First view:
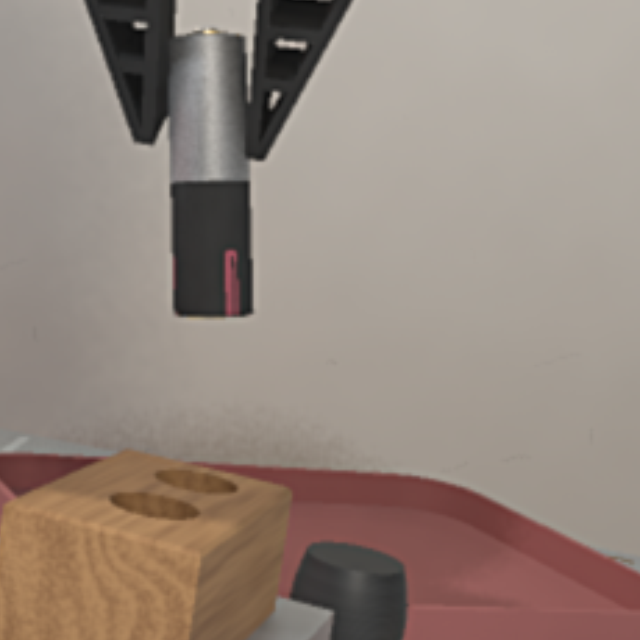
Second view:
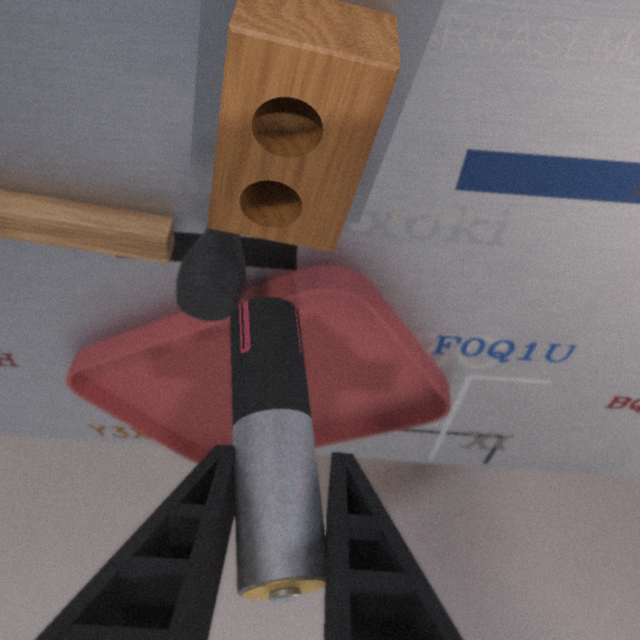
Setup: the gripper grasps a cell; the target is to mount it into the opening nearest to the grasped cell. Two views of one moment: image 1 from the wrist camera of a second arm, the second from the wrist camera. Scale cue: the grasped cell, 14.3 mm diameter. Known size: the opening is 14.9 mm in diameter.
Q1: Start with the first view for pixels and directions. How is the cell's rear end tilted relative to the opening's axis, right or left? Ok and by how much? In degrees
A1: left, 10 deg
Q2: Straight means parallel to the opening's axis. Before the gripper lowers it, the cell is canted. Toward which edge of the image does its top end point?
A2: Left
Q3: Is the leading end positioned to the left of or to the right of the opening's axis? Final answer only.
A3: left
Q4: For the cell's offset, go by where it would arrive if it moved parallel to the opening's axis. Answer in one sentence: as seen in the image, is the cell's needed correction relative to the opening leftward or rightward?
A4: Its needed correction is rightward.
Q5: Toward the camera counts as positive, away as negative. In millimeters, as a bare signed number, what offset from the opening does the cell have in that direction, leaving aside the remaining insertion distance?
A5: -5.0
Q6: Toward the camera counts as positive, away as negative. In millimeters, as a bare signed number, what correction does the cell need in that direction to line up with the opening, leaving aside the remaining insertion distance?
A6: 5.0
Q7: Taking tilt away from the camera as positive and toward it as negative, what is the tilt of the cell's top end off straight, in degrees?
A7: +4°
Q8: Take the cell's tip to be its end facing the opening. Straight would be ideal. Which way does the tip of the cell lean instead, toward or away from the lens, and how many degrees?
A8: Toward the lens, 4°
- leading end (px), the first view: (213, 316)
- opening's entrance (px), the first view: (196, 481)
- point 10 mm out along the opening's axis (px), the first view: (204, 425)
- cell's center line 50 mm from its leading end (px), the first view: (206, 37)
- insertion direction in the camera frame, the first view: [-0.14, 0.99, 0.05]
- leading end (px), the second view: (264, 315)
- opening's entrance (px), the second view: (270, 204)
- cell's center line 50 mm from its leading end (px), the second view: (284, 590)
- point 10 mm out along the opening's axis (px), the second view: (265, 234)
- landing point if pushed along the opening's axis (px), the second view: (278, 220)
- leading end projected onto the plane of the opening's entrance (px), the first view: (190, 473)
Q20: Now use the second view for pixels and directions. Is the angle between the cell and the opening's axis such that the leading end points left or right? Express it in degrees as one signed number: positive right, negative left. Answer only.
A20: -10
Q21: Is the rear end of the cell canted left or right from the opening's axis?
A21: right
